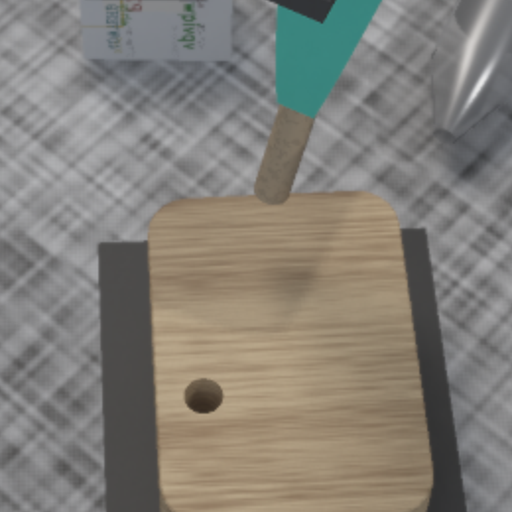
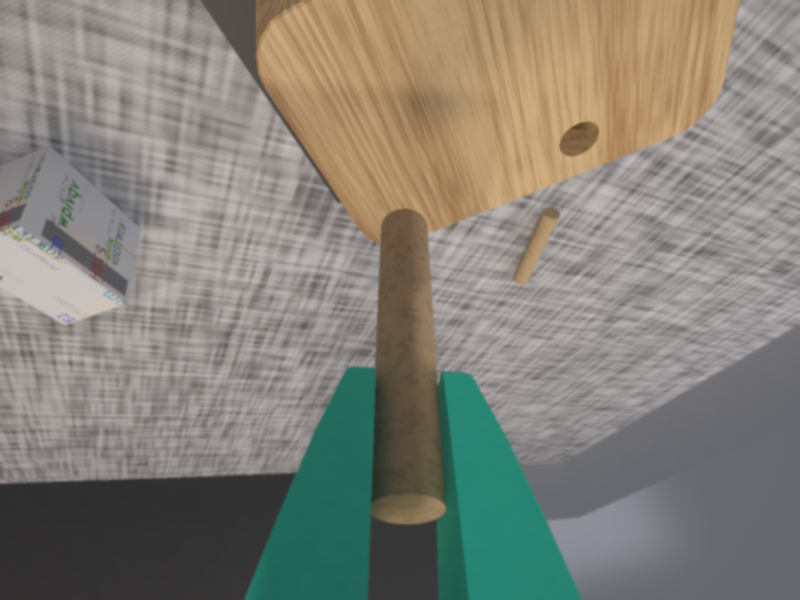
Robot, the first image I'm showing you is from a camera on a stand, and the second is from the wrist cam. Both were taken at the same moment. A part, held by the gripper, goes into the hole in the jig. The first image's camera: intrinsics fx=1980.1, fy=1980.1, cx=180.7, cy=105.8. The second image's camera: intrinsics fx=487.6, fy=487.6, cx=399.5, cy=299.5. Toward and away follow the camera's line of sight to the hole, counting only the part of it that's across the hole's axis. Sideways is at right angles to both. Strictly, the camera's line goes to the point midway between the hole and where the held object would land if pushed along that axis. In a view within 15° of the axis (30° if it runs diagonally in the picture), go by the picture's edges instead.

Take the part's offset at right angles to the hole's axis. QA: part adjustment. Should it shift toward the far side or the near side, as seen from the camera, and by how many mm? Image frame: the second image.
Far side, 21.4 mm
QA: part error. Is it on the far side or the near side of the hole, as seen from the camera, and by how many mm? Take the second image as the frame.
Near side, 21.4 mm
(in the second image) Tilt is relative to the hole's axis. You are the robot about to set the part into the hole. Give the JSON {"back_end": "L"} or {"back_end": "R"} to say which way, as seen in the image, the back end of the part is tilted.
{"back_end": "L"}
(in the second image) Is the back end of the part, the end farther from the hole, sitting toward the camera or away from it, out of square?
Toward the camera
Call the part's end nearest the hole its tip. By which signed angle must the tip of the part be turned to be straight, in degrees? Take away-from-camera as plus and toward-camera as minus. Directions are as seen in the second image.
-11.6°
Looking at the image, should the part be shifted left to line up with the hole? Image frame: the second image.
No
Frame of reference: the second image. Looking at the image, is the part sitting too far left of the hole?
Yes
